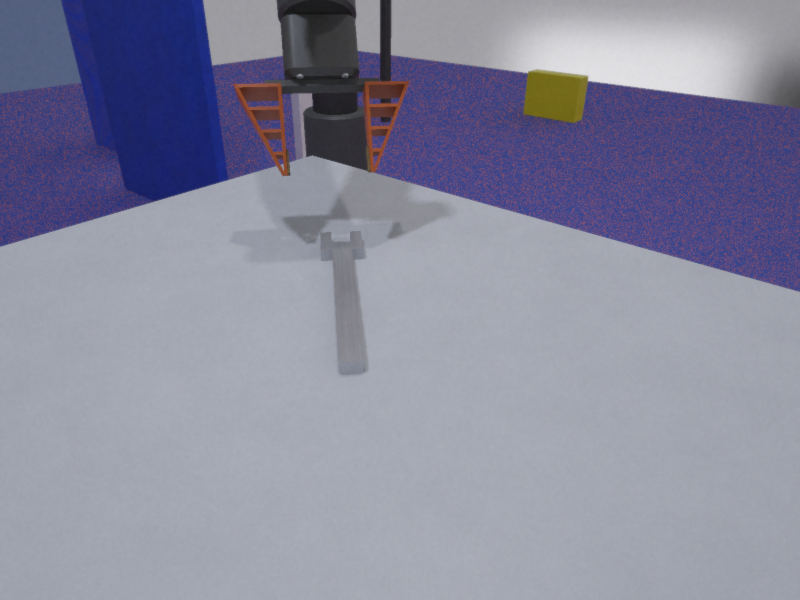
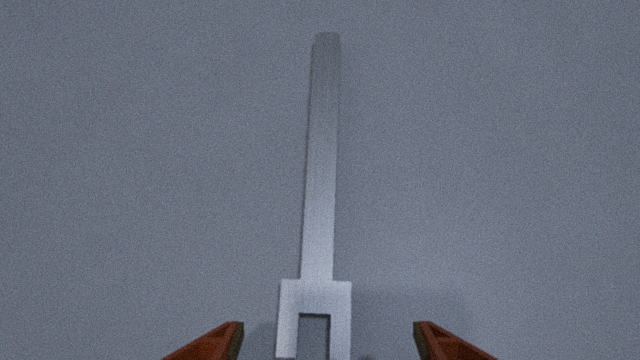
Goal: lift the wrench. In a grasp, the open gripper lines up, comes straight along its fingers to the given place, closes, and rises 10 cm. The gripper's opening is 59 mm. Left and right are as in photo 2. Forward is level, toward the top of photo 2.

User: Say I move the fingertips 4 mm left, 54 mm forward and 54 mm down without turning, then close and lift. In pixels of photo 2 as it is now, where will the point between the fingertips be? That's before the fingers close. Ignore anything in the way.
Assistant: (319, 223)

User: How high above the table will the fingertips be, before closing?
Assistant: 8 mm

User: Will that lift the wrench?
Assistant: Yes.

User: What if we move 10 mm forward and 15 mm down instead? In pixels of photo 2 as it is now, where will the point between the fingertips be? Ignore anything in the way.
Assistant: (328, 303)

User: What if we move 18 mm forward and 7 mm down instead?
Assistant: (327, 279)
